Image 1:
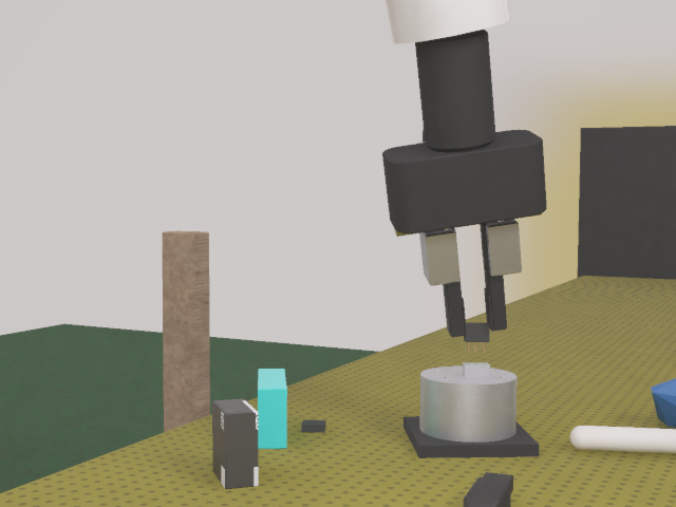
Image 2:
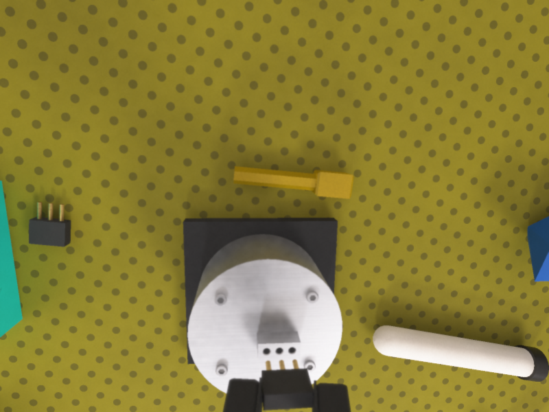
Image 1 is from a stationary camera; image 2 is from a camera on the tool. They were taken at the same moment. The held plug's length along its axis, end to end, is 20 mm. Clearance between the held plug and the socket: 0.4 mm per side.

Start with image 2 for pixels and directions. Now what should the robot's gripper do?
It's lined up and straight, so push it straight in.
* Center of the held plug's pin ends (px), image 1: (476, 353)
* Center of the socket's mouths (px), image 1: (476, 363)
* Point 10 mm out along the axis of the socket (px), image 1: (476, 349)
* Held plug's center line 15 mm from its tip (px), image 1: (476, 331)
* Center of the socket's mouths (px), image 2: (279, 351)
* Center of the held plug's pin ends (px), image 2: (281, 362)
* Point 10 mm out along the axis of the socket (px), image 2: (282, 367)
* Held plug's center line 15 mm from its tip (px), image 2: (286, 389)
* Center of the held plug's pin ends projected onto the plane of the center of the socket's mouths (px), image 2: (279, 351)
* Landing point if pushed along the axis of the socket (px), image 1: (476, 363)
